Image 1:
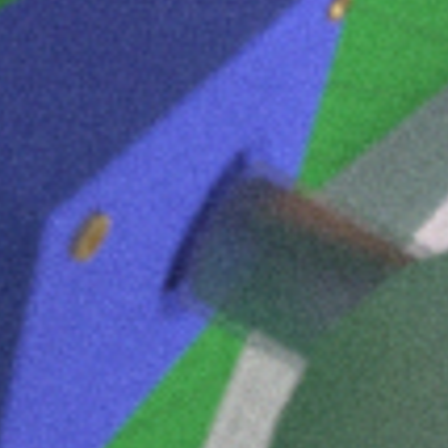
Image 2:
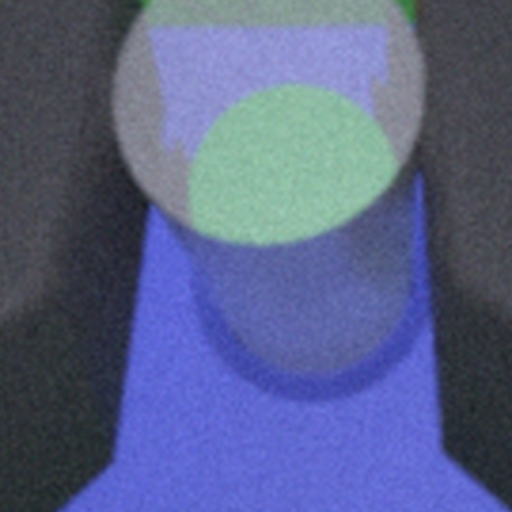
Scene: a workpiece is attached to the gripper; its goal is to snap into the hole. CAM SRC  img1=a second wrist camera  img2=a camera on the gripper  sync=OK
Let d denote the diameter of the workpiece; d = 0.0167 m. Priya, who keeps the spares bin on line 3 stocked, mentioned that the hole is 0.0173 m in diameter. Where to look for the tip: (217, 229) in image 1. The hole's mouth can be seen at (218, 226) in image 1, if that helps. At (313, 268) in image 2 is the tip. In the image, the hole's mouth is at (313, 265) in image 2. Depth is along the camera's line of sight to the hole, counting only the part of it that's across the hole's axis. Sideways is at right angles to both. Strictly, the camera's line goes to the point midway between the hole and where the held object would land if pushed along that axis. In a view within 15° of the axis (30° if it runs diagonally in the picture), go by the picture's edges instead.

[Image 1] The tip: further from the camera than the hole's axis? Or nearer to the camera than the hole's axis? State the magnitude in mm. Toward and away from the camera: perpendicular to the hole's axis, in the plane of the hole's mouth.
0 mm
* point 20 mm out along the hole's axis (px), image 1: (376, 312)
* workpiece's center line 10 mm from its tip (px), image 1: (295, 271)
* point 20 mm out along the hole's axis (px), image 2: (297, 200)
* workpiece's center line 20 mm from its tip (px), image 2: (297, 204)
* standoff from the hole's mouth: 0 mm
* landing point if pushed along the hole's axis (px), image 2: (313, 269)
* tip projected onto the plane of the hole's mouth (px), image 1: (216, 228)
